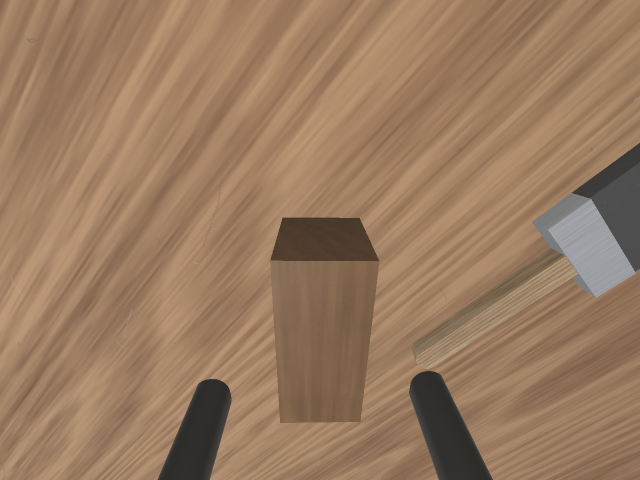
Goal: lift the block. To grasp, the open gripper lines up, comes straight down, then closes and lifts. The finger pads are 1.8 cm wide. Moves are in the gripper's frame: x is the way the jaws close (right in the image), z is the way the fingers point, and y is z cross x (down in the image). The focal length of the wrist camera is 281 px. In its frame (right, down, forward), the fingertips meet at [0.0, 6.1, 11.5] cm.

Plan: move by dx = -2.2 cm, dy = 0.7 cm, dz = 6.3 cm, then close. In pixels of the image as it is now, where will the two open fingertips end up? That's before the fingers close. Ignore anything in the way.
[223, 310] and [340, 306]

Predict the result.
A finger hits the block on the way in.
